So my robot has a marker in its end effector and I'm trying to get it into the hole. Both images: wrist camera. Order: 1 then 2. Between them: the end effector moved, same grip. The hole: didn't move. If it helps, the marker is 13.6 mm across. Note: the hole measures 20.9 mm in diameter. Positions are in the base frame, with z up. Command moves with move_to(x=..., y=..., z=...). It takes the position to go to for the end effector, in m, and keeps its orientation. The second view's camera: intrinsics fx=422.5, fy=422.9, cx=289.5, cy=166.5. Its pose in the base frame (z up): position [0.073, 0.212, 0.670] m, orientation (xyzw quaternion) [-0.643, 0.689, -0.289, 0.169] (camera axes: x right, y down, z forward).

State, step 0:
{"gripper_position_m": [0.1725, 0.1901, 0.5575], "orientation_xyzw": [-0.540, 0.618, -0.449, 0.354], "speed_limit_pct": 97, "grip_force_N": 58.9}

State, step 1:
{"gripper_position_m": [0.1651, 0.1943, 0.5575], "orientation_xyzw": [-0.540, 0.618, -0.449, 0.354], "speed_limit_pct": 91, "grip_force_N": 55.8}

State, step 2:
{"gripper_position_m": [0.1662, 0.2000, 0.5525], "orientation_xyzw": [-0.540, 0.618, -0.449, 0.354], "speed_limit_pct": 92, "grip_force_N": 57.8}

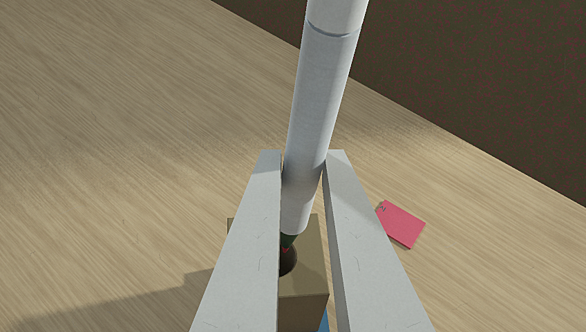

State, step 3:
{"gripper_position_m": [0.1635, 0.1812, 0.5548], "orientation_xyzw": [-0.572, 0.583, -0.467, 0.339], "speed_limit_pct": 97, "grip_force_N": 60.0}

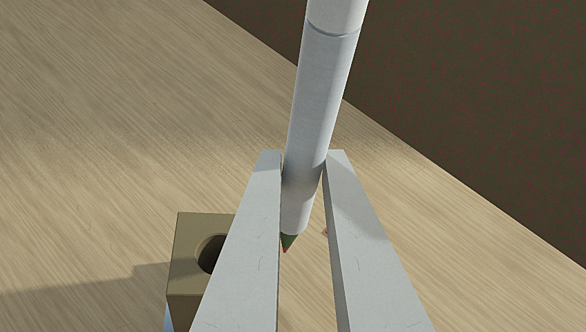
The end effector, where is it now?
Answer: [0.1635, 0.1812, 0.5548]
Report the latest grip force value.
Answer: 60.0 N
